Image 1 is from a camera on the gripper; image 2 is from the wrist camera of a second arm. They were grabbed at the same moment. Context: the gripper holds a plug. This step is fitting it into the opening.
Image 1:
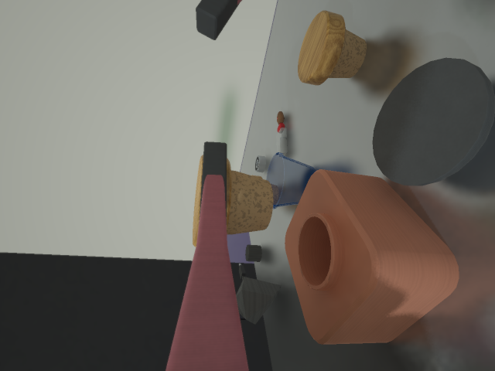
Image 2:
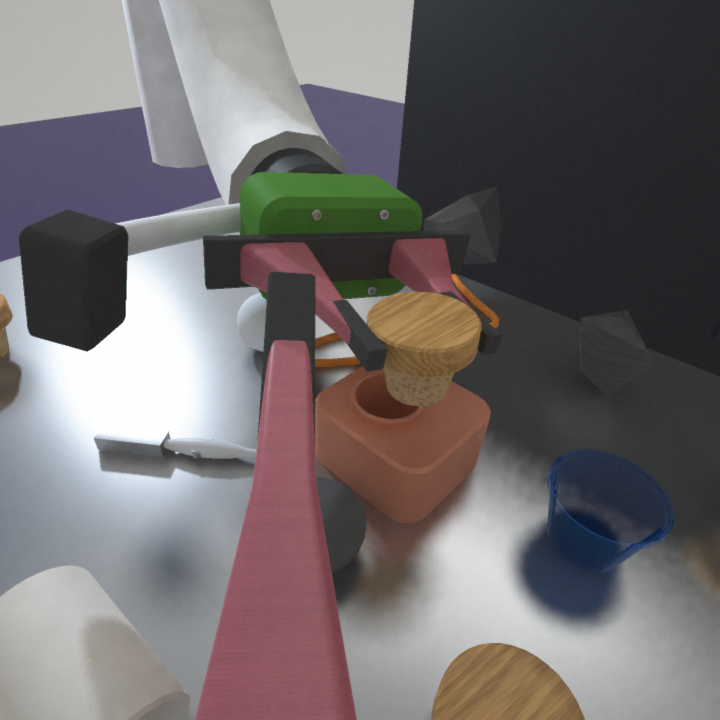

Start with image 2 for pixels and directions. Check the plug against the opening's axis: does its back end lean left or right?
Left
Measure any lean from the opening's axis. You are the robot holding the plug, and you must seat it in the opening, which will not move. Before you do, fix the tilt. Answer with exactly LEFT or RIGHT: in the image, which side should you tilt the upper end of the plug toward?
RIGHT
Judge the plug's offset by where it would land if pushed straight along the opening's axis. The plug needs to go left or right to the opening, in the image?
Left
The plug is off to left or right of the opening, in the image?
Right
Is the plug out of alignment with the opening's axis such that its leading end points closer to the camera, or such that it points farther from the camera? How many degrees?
1 deg closer
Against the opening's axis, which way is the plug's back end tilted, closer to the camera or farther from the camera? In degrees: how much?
1 deg farther
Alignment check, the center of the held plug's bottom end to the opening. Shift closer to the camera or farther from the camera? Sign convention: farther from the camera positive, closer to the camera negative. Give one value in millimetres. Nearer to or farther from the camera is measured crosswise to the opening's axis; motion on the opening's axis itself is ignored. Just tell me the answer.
+17.5
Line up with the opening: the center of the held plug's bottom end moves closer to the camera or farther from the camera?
Farther
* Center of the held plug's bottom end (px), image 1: [264, 204]
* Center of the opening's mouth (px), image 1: [312, 249]
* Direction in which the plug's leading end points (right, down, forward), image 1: [0.96, 0.09, 0.25]
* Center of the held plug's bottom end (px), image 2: [416, 386]
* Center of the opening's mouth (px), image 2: [388, 395]
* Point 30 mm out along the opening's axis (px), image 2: [394, 342]
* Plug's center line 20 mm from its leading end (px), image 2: [420, 345]
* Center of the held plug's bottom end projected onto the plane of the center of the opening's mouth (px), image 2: [410, 425]
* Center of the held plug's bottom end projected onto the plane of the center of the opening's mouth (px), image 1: [306, 208]
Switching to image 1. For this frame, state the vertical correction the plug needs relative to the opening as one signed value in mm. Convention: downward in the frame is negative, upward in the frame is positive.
-19.2 mm
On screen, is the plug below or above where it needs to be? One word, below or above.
above
